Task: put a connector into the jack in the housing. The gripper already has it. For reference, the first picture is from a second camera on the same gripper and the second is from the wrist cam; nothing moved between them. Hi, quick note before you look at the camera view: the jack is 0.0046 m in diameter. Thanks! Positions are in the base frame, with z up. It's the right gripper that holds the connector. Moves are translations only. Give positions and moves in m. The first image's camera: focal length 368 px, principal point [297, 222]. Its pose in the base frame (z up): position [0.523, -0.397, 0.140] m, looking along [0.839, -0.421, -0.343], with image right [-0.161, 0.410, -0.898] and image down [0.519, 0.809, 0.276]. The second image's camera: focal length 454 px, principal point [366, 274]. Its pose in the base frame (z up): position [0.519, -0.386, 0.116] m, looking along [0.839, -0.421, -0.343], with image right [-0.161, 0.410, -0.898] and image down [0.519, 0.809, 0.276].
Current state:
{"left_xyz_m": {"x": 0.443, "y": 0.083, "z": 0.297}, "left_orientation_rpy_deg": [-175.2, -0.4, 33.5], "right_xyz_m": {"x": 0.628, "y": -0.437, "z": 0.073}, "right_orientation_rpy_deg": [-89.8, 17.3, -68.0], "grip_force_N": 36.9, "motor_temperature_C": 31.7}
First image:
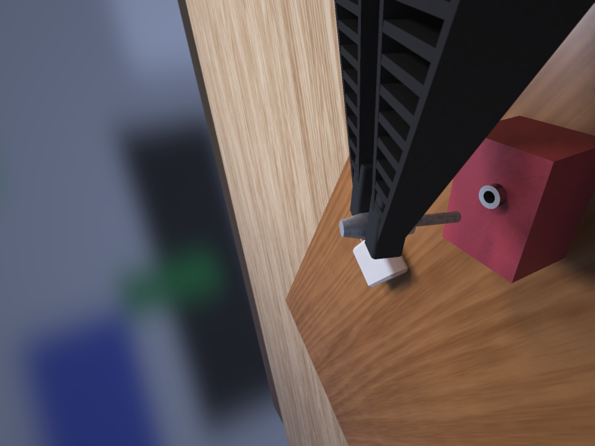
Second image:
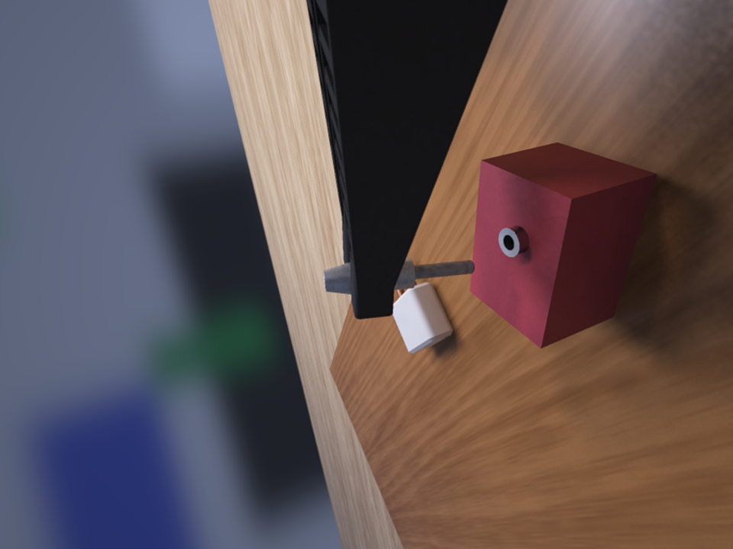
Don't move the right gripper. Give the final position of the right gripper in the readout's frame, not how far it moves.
{"x": 0.628, "y": -0.437, "z": 0.073}
